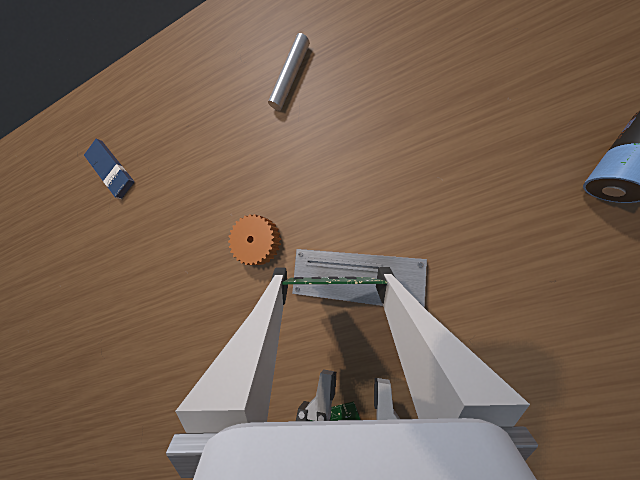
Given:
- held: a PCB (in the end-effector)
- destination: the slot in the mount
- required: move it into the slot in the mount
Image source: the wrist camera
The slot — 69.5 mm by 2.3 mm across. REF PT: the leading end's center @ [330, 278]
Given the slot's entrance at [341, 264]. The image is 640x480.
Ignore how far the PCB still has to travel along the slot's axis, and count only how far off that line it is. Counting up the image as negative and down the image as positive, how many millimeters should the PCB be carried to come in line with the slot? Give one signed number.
-12 mm
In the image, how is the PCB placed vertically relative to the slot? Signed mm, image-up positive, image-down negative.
-12 mm
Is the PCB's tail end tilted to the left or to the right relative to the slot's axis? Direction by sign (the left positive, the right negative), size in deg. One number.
-16
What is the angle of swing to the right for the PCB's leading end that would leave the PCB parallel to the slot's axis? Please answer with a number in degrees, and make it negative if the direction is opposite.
16
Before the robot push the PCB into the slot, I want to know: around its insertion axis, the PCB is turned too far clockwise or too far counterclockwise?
Too far counterclockwise
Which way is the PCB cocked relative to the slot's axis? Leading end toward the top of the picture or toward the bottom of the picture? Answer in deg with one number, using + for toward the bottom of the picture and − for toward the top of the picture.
0
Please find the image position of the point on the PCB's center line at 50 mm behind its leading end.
[334, 282]
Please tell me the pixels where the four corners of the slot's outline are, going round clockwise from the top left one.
[308, 260], [378, 266], [377, 269], [308, 262]
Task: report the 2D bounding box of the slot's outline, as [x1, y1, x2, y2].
[308, 260, 378, 269]
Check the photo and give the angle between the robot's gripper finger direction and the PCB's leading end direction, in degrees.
33°
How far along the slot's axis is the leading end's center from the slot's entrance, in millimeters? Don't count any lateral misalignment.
Unclear when looking along the axis: about 8 to 31 mm. A side view would help.
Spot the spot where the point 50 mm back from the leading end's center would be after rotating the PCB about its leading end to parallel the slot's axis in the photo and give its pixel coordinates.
[314, 282]
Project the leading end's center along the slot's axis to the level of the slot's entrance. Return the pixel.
[334, 276]
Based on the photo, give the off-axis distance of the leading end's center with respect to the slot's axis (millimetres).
14 mm
